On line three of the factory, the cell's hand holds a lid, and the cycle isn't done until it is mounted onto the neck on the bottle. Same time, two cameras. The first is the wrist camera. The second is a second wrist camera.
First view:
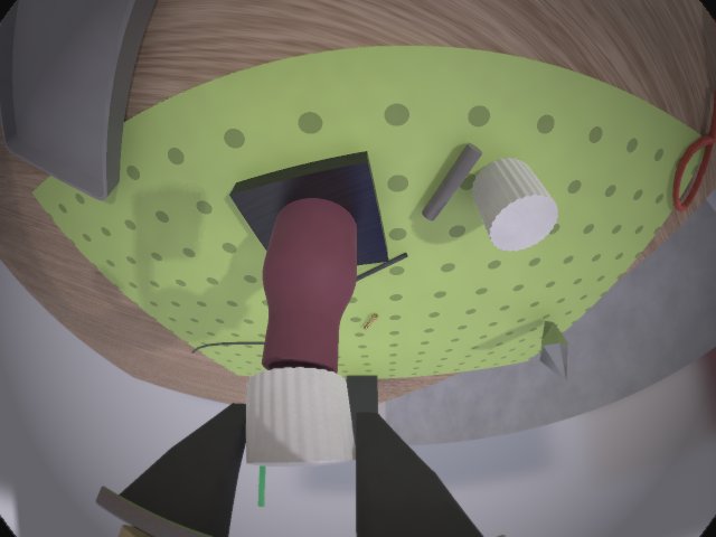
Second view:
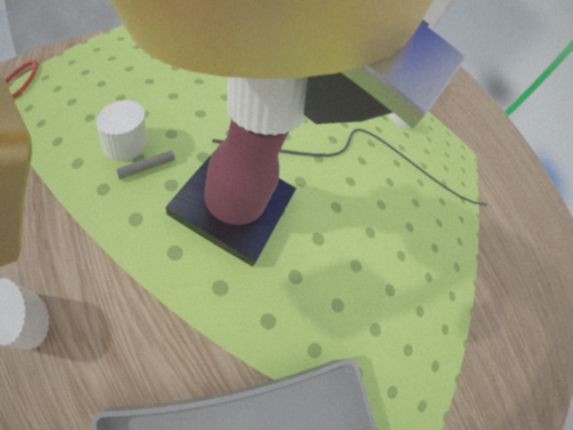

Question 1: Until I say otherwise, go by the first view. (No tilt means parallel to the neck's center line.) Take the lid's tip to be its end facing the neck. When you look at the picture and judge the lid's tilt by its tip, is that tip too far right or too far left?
The tip is too far left.

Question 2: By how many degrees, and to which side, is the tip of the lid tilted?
7° to the left

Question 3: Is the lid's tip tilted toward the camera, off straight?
No.

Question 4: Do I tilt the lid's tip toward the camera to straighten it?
Yes.

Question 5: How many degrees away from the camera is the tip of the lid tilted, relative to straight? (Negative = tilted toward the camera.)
8°
